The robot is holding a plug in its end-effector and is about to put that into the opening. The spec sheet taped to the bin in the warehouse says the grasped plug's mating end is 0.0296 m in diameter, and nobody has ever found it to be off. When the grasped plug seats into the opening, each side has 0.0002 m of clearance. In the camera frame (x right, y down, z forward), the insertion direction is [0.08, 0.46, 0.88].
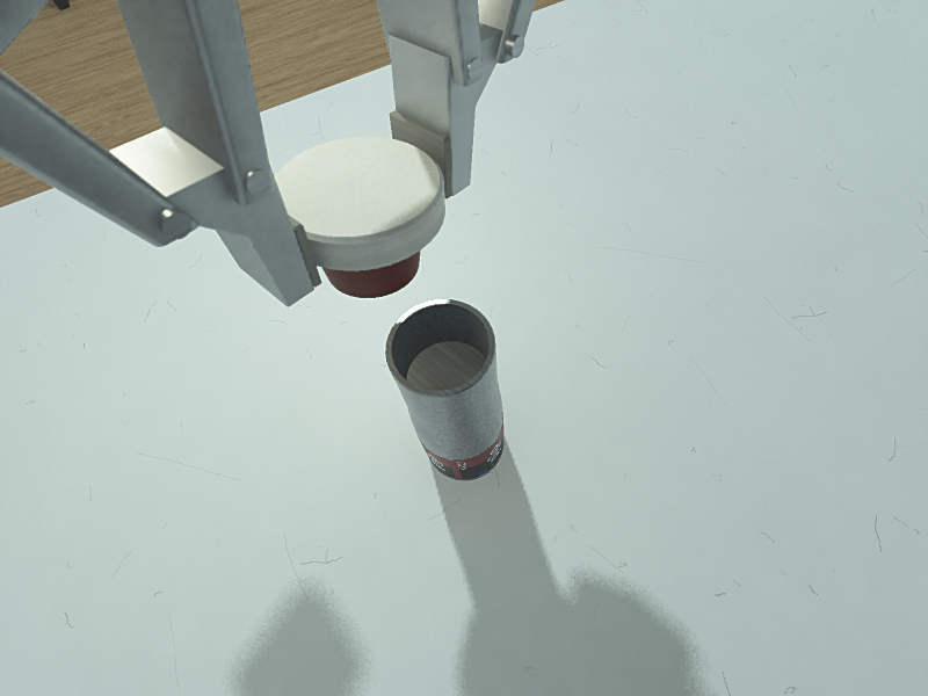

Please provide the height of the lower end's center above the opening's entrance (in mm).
24 mm
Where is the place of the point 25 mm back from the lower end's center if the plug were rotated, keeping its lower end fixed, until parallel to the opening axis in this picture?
[347, 198]
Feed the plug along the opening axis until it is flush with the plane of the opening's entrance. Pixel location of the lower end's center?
[390, 309]
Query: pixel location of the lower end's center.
[373, 264]
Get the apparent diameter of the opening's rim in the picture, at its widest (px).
98 px
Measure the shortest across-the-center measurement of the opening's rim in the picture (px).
86 px
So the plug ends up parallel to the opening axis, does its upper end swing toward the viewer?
yes
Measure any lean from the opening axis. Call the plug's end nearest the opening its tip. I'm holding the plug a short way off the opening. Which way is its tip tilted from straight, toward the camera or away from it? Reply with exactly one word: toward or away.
toward
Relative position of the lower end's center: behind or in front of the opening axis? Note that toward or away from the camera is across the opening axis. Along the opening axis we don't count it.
behind
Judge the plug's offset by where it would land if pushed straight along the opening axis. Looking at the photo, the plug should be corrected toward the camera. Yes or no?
Yes
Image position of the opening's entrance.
[440, 345]
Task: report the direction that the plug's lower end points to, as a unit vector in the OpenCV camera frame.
[0.01, 0.61, 0.79]
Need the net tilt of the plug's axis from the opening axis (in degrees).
11°
